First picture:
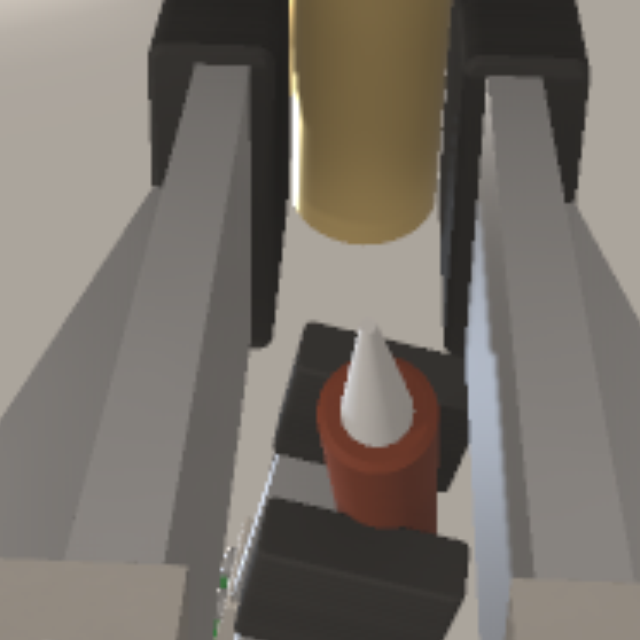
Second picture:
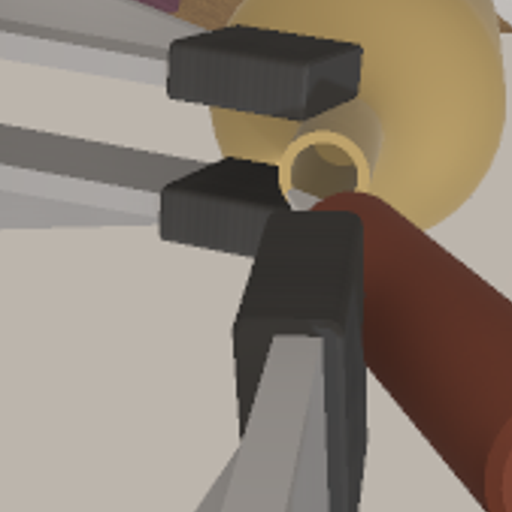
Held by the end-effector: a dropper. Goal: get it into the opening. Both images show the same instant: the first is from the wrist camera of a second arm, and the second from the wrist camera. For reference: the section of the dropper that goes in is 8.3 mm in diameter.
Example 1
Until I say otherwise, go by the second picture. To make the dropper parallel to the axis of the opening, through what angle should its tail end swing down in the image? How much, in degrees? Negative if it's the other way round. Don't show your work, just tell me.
1
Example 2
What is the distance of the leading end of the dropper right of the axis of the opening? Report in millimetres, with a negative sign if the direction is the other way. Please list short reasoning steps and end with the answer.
Tip at (292, 194), opening at (324, 176)
Gap along the axis ≈ 16.3 mm
Pushed straight in, it lands at (306, 167)
Its miss has a component of 17.3 px left
Scale that way ≈ 6.92 px/mm
Offset = 17.3 / 6.92 = 2.5 mm
Final answer: -2.5
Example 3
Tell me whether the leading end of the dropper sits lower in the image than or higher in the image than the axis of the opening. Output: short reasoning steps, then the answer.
Tip at (292, 194), opening at (324, 176)
Gap along the axis ≈ 16.3 mm
Pushed straight in, it lands at (306, 167)
Its miss has a component of 8.4 px up in the image
Scale that way ≈ 6.78 px/mm
Offset = 8.4 / 6.78 = 1.2 mm
Final answer: higher
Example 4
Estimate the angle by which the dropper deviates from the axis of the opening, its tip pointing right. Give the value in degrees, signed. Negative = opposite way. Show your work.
Tip at (292, 194)
50 mm back along its center line: (398, 298)
If it were straight, that would be at (232, 311)
The difference has a component of 163.9 px right
At about 9.85 px/mm, that's 163.9 / 9.85 = 16.6 mm
Its tail end leans asin(16.6 / 50) = 19° that way, so its tip points left
Final answer: -19
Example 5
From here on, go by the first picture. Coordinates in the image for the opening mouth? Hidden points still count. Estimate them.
(364, 190)
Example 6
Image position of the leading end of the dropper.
(368, 325)
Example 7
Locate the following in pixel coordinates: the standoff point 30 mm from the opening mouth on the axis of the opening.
(356, 387)
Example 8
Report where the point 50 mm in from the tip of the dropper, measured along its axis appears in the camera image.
(382, 458)
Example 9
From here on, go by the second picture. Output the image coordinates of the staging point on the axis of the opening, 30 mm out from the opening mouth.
(299, 230)
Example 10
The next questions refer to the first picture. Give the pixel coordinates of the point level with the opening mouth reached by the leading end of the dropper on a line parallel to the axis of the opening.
(373, 212)
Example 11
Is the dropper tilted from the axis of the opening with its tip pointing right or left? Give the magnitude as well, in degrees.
left, 3°
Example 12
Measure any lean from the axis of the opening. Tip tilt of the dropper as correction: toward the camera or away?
As correction, the tip should be tilted 19° away from the camera.
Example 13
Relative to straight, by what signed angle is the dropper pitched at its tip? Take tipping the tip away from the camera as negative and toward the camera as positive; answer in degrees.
+19°
